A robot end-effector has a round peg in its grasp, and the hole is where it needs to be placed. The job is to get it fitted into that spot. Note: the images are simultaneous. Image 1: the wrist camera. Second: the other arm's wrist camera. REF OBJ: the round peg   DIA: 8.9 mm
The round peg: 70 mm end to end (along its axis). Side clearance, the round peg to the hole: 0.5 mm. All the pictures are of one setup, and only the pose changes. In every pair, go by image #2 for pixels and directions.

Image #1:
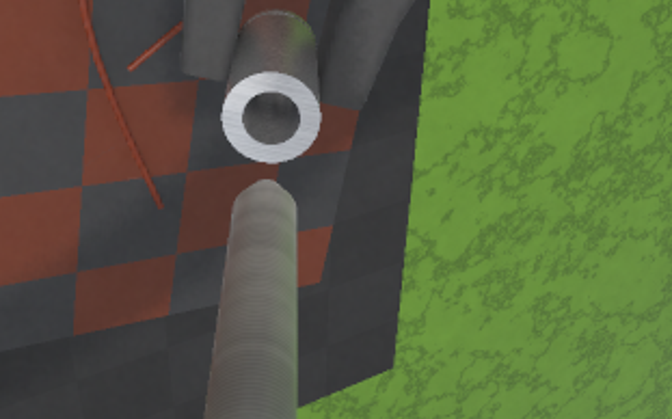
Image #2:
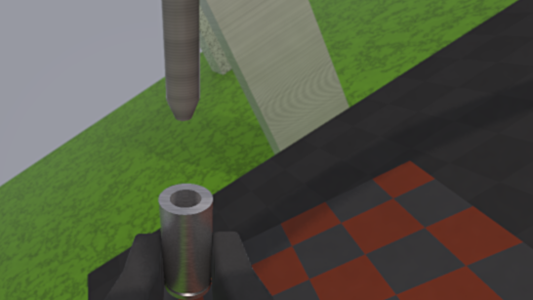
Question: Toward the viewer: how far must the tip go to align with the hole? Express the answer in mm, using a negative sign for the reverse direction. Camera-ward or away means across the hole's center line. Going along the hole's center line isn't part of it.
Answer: 0.0

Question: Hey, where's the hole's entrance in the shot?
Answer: (185, 198)

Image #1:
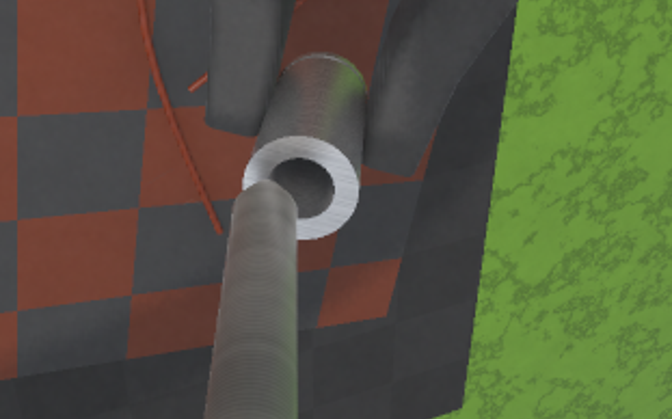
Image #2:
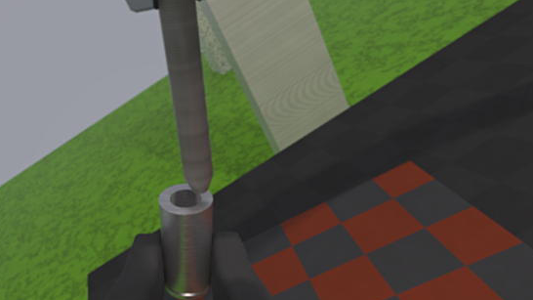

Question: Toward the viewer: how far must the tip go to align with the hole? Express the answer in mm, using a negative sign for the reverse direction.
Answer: 0.9

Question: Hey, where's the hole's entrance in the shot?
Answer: (185, 198)

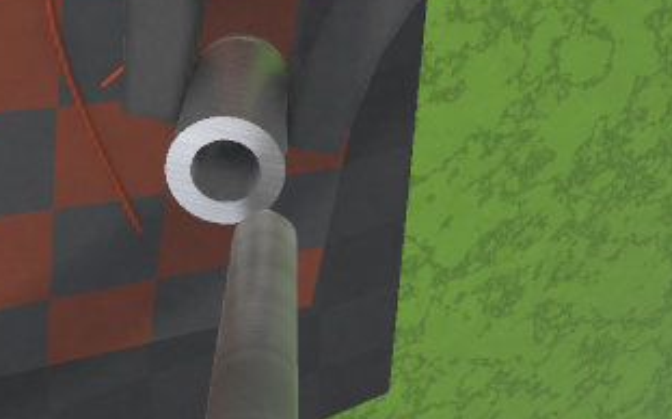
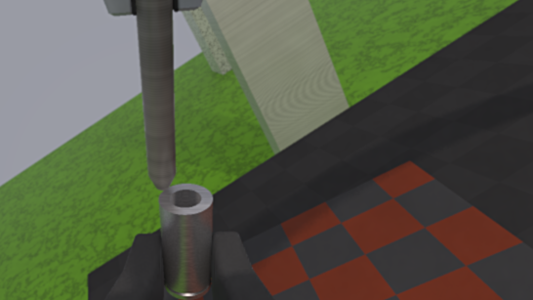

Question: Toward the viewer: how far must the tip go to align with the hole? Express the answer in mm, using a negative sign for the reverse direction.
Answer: 7.1

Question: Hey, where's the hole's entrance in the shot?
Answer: (185, 198)
